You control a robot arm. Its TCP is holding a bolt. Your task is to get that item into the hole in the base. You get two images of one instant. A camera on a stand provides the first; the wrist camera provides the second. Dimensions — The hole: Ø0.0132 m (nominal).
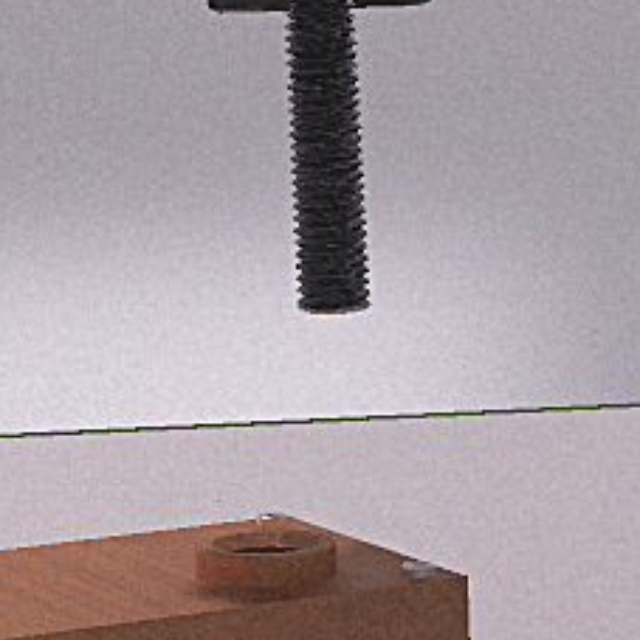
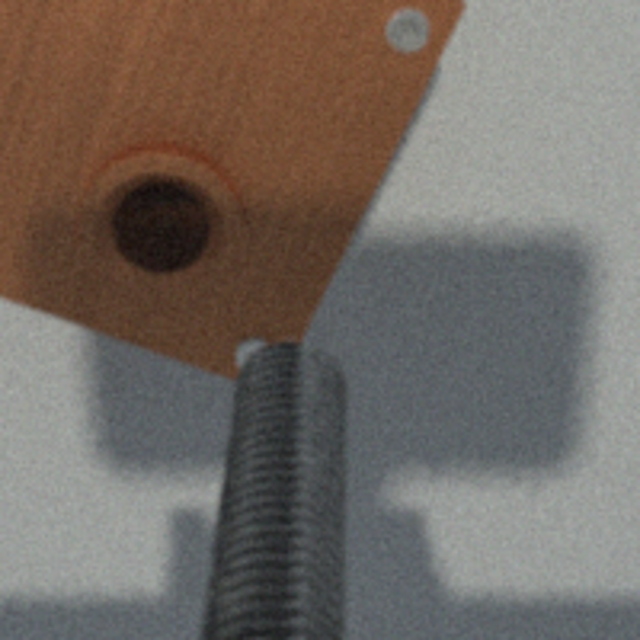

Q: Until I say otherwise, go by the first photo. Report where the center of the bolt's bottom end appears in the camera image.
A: (334, 308)
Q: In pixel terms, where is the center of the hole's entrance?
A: (265, 542)
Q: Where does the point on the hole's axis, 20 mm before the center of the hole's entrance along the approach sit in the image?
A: (260, 415)
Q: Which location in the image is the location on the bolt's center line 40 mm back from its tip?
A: (321, 59)
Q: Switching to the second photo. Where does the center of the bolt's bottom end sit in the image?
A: (291, 384)
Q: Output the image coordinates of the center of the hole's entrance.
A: (160, 235)
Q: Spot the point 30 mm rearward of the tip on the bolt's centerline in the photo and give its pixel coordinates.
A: (277, 570)
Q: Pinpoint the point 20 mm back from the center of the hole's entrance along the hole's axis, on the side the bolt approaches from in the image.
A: (148, 303)
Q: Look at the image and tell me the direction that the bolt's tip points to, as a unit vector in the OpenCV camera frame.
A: [0.06, -0.53, 0.84]
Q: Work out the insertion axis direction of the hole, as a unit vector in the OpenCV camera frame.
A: [0.00, -0.51, 0.86]
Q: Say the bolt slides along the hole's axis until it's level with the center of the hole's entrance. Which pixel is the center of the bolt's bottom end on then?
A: (284, 249)
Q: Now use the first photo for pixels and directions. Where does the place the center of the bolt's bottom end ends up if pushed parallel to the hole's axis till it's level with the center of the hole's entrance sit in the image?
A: (342, 526)
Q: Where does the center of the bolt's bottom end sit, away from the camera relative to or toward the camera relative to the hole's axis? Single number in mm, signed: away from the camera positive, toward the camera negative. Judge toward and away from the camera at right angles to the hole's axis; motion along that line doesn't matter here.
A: 11
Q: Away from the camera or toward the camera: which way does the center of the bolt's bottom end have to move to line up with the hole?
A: Toward
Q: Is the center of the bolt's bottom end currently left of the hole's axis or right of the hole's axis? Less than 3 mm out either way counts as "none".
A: Right
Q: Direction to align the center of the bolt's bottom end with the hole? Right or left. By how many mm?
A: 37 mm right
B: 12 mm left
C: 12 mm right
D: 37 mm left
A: B
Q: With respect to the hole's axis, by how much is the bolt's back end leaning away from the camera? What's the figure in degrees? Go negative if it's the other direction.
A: -4
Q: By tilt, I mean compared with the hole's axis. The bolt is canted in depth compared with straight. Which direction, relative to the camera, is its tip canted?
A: Away from the camera
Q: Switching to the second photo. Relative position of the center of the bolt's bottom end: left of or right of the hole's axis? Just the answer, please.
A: Right
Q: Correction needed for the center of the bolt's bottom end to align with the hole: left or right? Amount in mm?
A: Left, 16 mm
